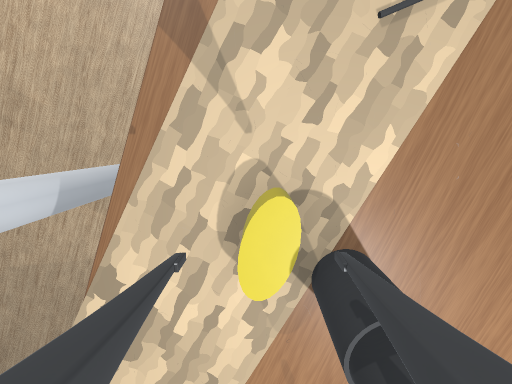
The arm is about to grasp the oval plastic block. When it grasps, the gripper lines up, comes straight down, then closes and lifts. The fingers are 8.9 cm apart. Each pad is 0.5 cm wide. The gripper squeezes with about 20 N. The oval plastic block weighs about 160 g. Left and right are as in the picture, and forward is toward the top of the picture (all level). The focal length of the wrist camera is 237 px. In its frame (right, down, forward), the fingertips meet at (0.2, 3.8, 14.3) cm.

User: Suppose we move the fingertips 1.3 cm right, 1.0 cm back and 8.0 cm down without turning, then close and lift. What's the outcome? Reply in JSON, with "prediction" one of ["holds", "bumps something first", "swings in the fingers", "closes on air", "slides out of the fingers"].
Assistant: {"prediction": "holds"}

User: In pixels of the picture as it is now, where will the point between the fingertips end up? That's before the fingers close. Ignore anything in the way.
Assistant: (273, 226)

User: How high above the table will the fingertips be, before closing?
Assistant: 2.7 cm

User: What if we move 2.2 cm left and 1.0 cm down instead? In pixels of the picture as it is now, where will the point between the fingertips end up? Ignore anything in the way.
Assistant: (225, 248)

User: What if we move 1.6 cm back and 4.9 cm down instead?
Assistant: (259, 246)

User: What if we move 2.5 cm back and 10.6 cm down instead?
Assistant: (259, 231)

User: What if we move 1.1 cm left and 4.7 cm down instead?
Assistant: (246, 228)
